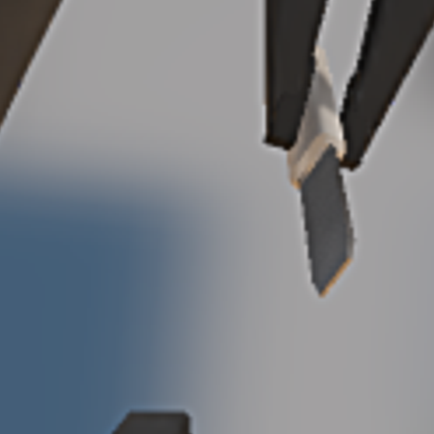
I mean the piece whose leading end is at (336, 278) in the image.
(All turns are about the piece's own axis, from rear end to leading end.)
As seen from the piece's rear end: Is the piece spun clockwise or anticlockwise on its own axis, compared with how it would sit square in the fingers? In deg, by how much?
15 deg anticlockwise
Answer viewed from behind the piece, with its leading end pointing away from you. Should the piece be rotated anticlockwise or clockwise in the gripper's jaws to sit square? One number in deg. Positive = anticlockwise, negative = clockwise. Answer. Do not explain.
-15
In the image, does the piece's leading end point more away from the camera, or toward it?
toward
